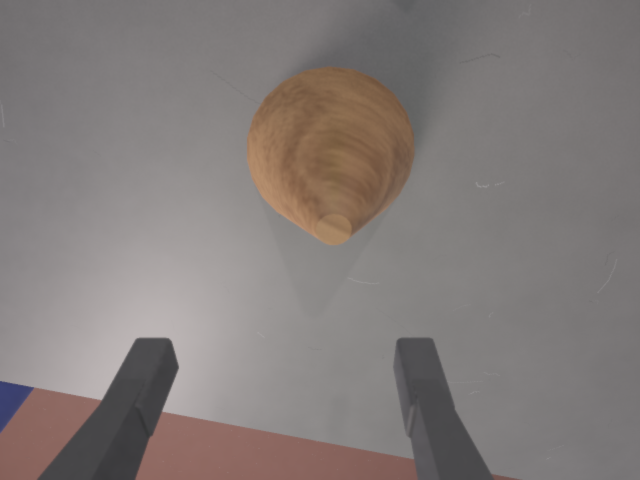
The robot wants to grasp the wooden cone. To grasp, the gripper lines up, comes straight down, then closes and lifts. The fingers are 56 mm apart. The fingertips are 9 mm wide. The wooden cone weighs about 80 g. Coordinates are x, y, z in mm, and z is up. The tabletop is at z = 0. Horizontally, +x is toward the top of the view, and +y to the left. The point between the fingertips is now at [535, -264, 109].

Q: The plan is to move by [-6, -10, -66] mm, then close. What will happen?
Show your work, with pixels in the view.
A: Open fingertips: [255, 239] and [393, 239]
Their height above the table: 43 mm
Way in: clear.
The fingers overlap it by 7 mm from their tips.
They meet a corner or a slope.
That's too steep for friction to hold.
Answer: It slips out as the fingers close.

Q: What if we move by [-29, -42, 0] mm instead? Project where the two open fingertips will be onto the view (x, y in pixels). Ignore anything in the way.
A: [336, 422] and [527, 423]

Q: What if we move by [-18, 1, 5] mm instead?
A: [181, 414] and [388, 414]

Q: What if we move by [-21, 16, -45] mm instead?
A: [182, 301] and [328, 301]

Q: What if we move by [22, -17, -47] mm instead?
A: [260, 198] and [430, 197]

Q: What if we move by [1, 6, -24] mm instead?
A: [182, 290] and [364, 290]

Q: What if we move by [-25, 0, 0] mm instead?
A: [192, 413] and [385, 413]

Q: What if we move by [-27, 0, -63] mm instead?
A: [234, 284] and [365, 284]

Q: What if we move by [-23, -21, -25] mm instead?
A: [274, 346] and [438, 346]
